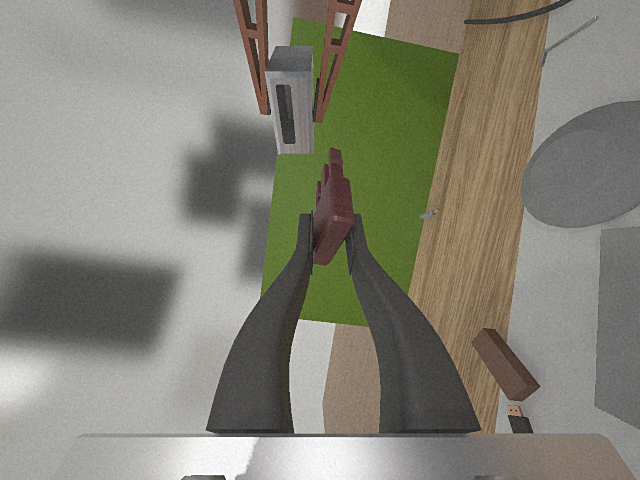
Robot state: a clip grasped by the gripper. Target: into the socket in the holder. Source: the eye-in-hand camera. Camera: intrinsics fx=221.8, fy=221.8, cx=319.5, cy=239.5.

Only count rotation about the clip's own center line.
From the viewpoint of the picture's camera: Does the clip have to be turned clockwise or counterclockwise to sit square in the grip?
Counterclockwise
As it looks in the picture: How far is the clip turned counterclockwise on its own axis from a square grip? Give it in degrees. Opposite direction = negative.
-18
